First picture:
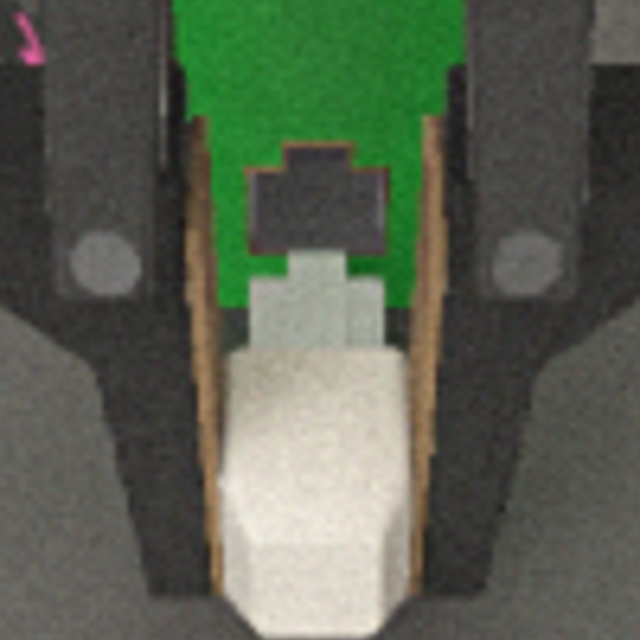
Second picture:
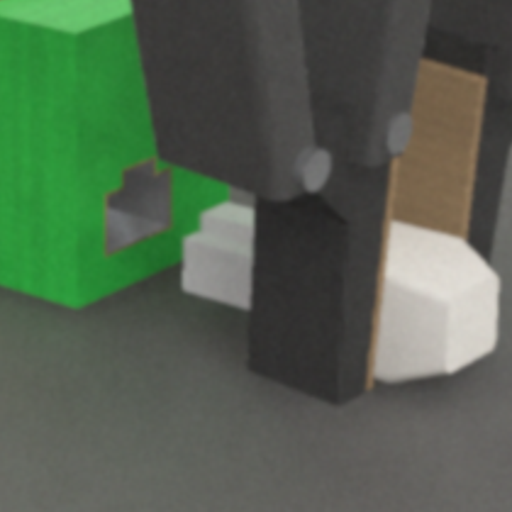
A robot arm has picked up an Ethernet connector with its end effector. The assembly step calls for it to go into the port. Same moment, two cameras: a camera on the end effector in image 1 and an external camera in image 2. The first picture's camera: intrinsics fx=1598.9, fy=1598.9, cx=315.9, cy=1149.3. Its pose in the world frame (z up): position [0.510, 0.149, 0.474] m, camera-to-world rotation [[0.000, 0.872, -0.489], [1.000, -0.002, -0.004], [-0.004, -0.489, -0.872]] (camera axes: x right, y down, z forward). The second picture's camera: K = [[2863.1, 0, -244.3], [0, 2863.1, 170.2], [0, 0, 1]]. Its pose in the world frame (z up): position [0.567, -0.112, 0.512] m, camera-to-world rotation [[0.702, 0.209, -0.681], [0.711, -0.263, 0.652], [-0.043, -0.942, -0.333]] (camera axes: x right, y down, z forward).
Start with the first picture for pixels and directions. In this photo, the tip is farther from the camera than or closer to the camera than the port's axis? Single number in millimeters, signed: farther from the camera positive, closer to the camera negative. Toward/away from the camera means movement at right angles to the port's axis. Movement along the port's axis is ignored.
2

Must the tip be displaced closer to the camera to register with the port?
Yes

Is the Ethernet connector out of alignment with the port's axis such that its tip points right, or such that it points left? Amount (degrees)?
0.0°
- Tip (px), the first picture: (316, 311)
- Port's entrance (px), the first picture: (317, 212)
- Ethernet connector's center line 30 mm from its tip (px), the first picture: (316, 539)
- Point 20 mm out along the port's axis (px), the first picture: (317, 348)
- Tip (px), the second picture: (211, 250)
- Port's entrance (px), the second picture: (138, 211)
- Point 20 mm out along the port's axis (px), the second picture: (273, 248)
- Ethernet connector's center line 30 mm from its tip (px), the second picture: (426, 310)
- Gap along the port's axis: 11 mm
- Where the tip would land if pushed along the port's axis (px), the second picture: (138, 229)
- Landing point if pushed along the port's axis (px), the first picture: (316, 238)

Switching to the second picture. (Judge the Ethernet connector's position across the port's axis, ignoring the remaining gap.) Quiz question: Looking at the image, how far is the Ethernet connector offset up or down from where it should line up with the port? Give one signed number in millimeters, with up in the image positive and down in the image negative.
-2 mm

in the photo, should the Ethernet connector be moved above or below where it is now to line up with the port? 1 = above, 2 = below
1
